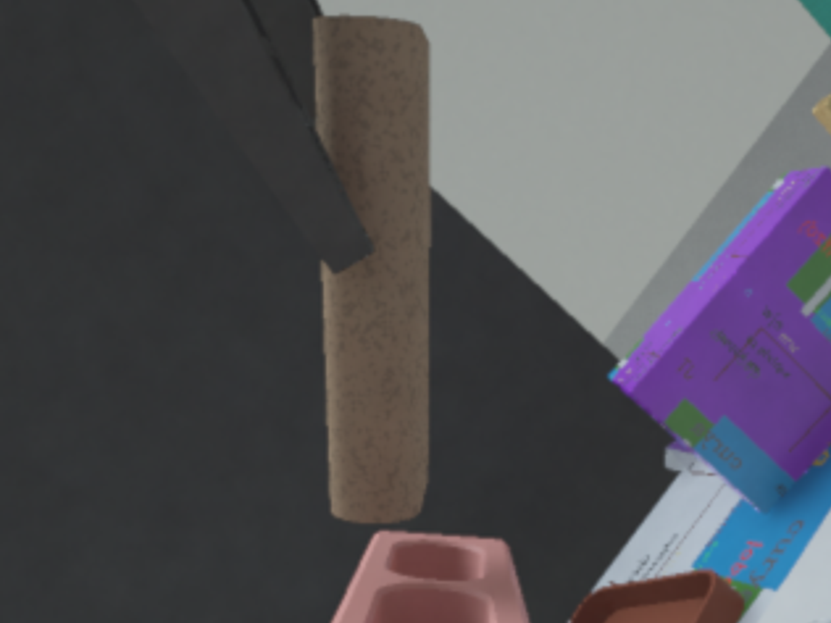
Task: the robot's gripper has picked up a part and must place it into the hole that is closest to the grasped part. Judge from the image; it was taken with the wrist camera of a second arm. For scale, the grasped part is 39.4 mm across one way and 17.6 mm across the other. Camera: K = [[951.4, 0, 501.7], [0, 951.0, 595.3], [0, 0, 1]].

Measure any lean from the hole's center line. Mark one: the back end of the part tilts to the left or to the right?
left
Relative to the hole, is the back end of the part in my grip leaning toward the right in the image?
No
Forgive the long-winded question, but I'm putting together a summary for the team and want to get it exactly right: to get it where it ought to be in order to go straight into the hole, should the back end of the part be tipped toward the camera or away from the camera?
Away
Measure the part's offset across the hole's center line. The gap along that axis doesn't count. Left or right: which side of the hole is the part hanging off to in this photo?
left
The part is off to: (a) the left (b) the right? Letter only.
a
